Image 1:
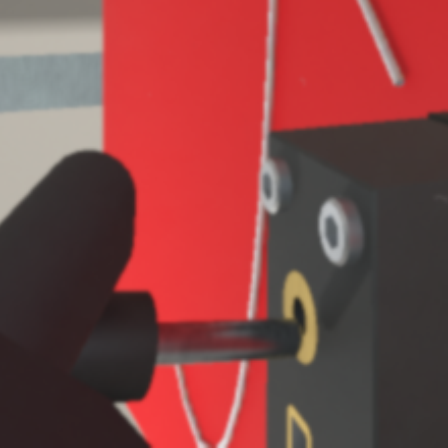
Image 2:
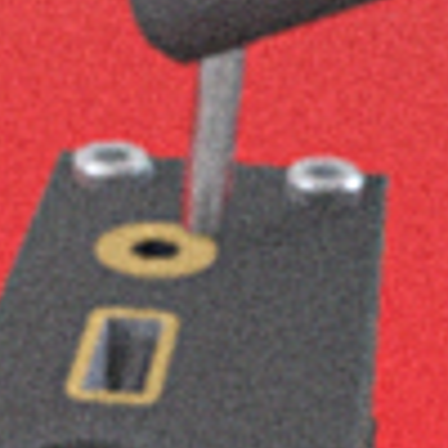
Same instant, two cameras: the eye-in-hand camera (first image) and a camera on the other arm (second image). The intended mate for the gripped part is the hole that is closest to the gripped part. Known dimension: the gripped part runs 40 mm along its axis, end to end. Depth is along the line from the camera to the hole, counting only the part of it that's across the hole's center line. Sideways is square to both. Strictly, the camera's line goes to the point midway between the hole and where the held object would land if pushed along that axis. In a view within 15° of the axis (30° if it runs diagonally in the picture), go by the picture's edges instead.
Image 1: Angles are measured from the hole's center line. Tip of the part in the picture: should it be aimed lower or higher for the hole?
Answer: higher

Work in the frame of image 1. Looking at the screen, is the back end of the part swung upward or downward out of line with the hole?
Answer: upward

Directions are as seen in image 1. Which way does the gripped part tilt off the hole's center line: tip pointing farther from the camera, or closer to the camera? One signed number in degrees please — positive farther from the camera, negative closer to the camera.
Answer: +7

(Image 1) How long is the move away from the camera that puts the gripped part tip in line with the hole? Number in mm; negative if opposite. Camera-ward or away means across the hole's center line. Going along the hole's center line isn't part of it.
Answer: +3.3

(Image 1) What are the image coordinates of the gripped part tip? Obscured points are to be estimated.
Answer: (297, 337)

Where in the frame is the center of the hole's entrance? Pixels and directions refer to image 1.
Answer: (299, 316)

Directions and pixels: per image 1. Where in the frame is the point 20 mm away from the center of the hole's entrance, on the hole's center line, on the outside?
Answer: (129, 349)

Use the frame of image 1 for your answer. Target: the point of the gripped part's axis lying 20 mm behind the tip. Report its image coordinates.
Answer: (123, 345)

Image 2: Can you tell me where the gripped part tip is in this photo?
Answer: (202, 234)

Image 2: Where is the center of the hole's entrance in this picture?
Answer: (156, 249)

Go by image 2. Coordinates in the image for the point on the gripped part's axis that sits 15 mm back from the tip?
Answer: (222, 55)

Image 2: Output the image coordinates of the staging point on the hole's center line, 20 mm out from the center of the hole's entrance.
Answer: (162, 21)

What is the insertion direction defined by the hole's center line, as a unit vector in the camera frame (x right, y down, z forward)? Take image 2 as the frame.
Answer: [-0.04, 0.91, 0.41]

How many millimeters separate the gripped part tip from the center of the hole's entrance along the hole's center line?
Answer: 1.9 mm

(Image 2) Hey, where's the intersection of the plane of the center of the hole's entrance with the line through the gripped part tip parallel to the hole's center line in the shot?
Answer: (201, 255)

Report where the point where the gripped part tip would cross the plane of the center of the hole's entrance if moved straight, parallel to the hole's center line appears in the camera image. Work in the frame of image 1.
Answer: (313, 334)
